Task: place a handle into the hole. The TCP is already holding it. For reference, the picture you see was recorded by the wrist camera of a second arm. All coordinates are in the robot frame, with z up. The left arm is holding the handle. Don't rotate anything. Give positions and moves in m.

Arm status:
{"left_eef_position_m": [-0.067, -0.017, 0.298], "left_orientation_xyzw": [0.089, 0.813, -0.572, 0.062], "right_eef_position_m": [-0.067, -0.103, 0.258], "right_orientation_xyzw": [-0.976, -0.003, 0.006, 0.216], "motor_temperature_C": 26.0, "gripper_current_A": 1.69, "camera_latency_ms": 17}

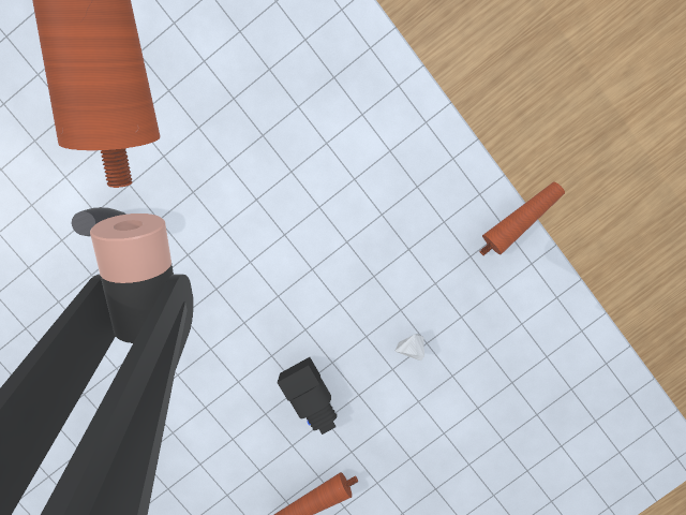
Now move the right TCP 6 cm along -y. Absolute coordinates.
[-0.067, -0.163, 0.258]
